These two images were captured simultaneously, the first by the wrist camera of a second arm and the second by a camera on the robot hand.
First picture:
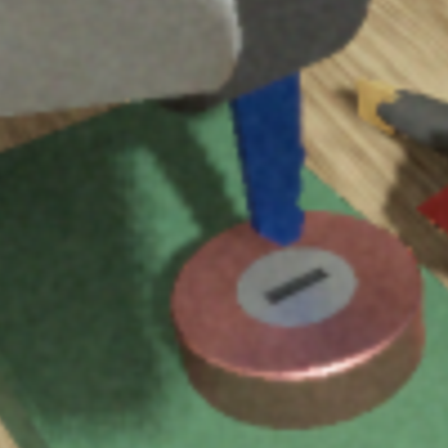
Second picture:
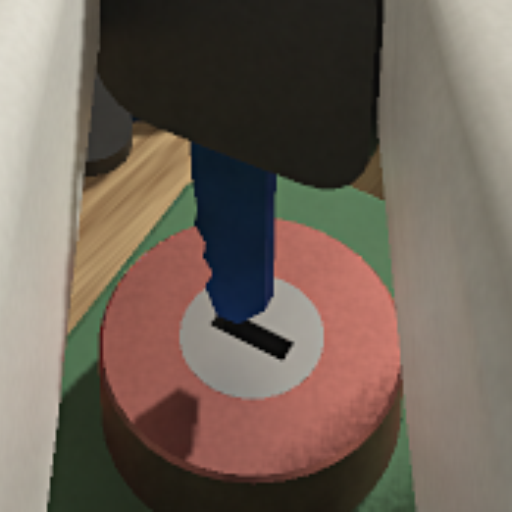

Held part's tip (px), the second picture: (231, 311)
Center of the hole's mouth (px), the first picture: (296, 285)
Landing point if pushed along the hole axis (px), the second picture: (231, 348)
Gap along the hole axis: 5 mm
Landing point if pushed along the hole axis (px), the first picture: (292, 272)
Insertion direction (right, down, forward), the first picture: [0.05, 0.69, 0.72]
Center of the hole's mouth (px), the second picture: (251, 334)
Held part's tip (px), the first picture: (287, 239)
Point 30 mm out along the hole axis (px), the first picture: (259, 40)
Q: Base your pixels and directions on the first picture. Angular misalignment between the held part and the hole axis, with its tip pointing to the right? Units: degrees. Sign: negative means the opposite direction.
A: 0.0
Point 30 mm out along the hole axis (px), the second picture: (255, 82)
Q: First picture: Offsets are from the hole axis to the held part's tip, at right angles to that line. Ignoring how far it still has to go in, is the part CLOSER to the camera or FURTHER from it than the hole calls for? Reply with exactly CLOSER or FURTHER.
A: FURTHER
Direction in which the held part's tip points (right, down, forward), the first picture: [0.05, 0.69, 0.72]
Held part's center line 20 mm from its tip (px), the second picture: (232, 143)
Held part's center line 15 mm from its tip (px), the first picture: (269, 121)
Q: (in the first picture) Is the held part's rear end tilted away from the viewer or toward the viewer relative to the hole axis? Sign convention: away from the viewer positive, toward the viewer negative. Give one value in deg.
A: 0.0
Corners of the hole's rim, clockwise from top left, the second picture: (221, 307), (294, 343), (282, 361), (209, 325)
